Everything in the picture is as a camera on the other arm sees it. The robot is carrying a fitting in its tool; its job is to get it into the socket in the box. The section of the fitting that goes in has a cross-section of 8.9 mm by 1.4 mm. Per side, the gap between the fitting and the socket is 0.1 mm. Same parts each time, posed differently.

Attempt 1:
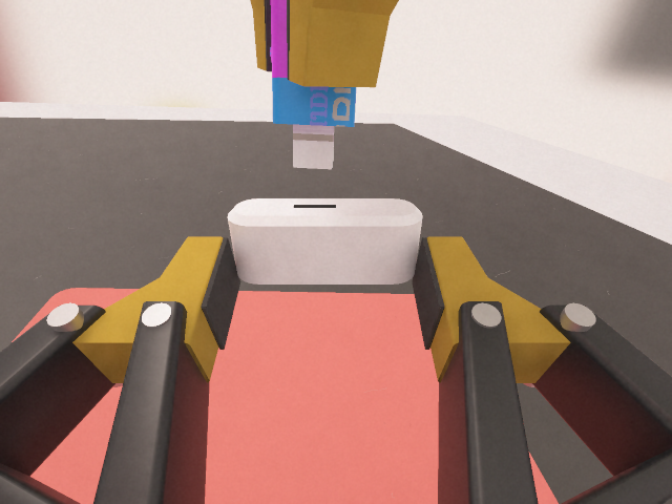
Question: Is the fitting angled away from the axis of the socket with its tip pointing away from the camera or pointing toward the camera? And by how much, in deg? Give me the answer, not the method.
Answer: 11 deg toward

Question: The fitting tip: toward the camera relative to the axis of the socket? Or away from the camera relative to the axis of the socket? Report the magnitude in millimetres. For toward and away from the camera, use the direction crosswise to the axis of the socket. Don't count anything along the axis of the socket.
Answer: 8.4 mm away
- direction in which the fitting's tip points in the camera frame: [-0.04, 0.94, 0.34]
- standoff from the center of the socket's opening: 5.6 mm

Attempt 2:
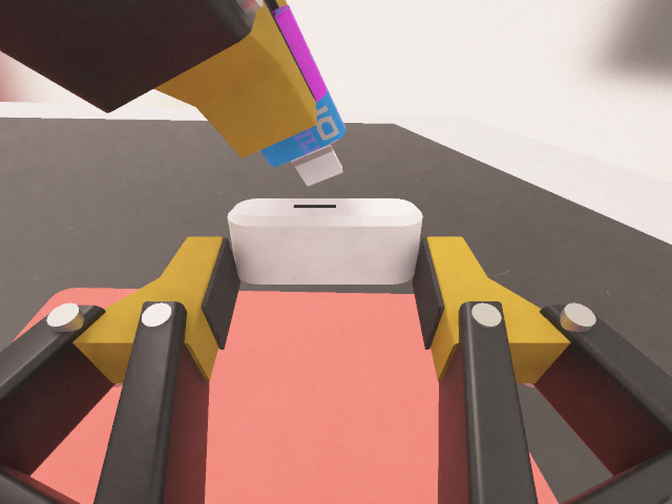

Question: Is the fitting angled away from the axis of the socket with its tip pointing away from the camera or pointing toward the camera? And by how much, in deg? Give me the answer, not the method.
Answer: 18 deg away

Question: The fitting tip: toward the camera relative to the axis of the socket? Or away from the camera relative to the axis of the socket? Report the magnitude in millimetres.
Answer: 6.8 mm away
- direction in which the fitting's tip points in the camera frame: [0.40, 0.58, 0.71]
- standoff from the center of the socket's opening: 3.9 mm

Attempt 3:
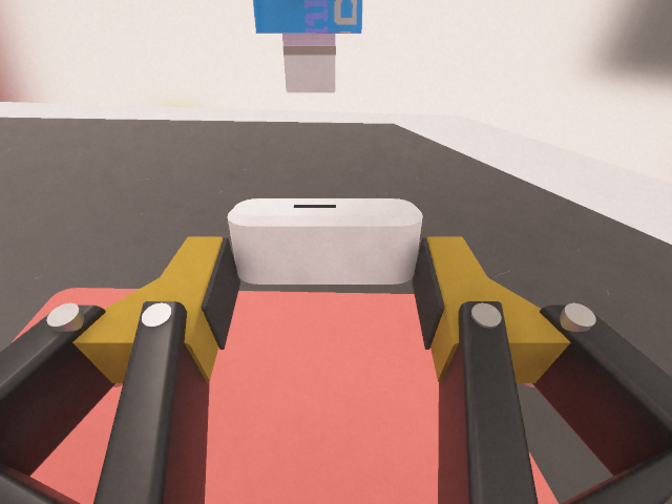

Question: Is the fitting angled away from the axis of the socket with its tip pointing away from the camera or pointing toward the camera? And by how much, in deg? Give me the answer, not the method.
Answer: 0 deg

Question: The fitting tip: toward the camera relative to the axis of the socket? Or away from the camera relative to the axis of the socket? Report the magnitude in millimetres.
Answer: 0.0 mm
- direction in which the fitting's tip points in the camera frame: [0.00, 0.85, 0.52]
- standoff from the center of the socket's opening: 22.4 mm

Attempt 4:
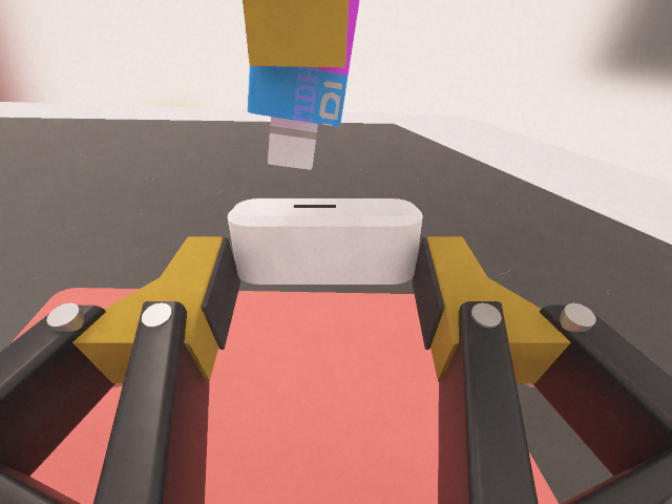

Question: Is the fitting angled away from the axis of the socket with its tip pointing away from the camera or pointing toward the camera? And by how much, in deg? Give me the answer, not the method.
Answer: 5 deg toward

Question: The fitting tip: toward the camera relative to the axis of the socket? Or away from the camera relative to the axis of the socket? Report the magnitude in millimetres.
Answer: 0.6 mm away
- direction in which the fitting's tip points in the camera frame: [-0.16, 0.89, 0.42]
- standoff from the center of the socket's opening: 8.7 mm

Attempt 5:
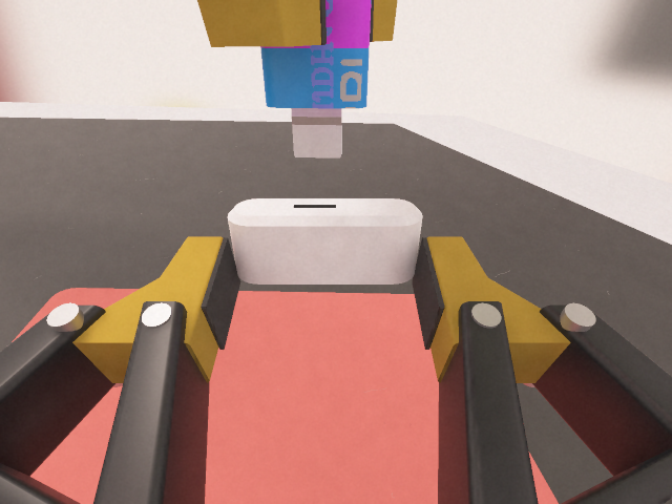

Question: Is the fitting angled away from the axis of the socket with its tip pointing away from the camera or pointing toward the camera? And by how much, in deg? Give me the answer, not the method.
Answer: 0 deg

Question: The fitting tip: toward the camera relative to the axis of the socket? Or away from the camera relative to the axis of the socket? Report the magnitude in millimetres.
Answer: 3.2 mm toward
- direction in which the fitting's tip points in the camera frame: [0.00, 0.85, 0.52]
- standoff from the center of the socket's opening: 11.6 mm

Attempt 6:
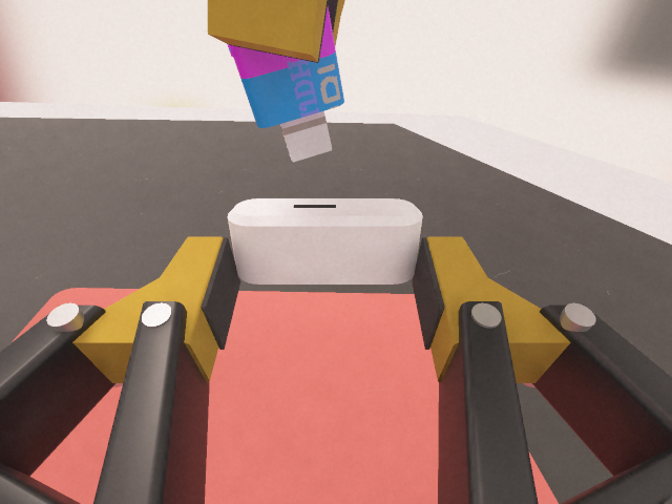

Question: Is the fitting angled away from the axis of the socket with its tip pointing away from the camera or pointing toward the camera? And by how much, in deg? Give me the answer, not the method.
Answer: 9 deg away

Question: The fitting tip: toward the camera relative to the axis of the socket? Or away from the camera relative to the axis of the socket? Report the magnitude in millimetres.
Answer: 4.7 mm away
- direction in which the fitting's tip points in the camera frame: [0.19, 0.74, 0.65]
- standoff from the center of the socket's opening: 9.6 mm
